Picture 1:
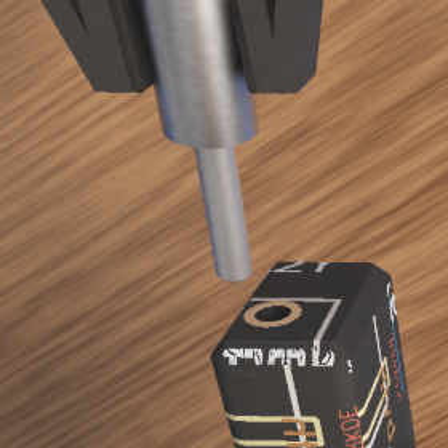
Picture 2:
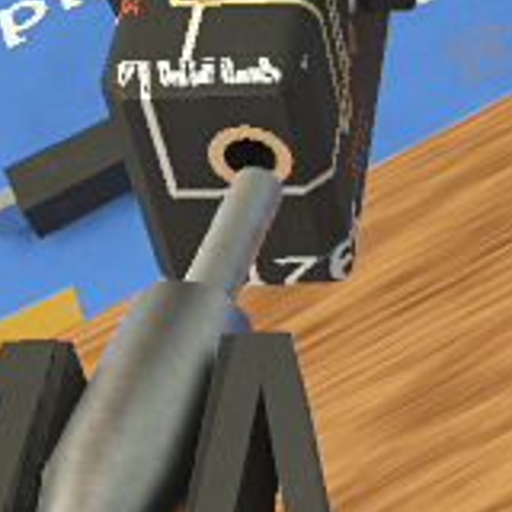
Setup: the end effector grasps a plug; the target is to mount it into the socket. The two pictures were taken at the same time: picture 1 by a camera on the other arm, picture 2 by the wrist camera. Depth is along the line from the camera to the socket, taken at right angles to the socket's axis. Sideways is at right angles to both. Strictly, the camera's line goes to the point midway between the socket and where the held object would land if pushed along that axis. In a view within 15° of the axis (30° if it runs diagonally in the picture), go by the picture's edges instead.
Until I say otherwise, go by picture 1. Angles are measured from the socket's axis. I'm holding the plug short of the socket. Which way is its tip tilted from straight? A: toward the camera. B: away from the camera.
B
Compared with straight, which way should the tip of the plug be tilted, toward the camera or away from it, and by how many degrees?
Toward the camera, 9°
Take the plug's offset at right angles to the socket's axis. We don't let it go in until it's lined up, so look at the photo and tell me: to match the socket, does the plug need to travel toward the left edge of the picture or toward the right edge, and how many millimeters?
Toward the right edge, 3.2 mm
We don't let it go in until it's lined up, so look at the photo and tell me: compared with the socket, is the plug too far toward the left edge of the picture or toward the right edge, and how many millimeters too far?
Toward the left edge, 3.2 mm
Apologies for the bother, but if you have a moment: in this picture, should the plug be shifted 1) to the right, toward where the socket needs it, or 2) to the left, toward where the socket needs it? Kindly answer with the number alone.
1
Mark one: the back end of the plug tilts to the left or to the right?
right
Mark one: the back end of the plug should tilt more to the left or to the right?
left
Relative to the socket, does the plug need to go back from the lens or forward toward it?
Back from the lens, 1.8 mm.
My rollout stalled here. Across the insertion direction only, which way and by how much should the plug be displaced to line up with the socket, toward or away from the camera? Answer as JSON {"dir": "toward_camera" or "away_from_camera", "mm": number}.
{"dir": "away_from_camera", "mm": 1.8}
